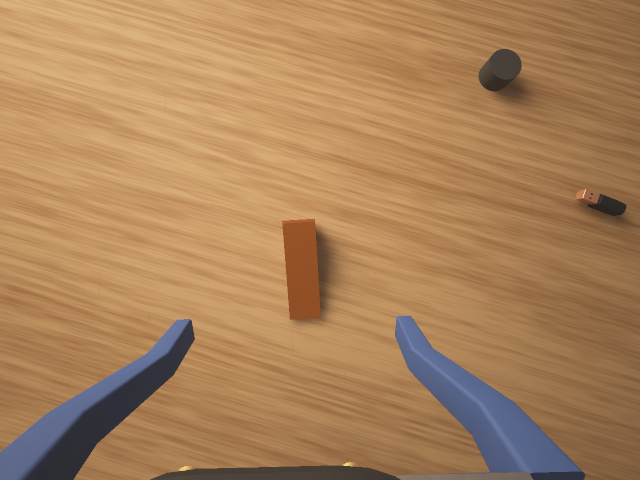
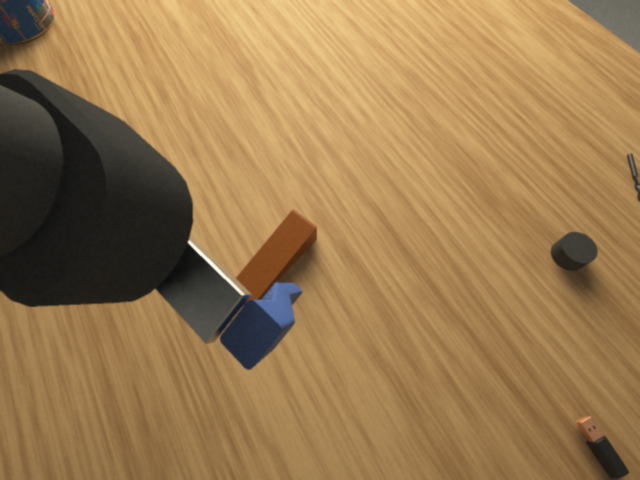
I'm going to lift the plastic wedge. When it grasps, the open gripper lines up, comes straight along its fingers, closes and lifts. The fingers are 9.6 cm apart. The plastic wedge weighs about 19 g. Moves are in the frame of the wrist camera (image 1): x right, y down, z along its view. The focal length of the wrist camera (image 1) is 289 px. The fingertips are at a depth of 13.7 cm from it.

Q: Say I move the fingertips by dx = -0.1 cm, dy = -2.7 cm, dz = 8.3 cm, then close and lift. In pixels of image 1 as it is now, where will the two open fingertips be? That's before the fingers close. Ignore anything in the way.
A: (239, 260) and (365, 258)

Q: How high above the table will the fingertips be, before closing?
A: 0.6 cm

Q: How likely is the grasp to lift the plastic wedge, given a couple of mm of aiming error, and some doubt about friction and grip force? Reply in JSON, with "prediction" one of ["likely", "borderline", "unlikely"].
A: {"prediction": "likely"}

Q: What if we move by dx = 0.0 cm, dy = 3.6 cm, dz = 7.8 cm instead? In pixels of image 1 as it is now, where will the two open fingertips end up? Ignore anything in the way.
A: (239, 346) and (368, 343)

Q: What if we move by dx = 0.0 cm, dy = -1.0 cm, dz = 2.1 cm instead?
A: (210, 299) and (385, 297)

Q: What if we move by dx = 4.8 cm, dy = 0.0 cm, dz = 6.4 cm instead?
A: (302, 301) and (439, 299)
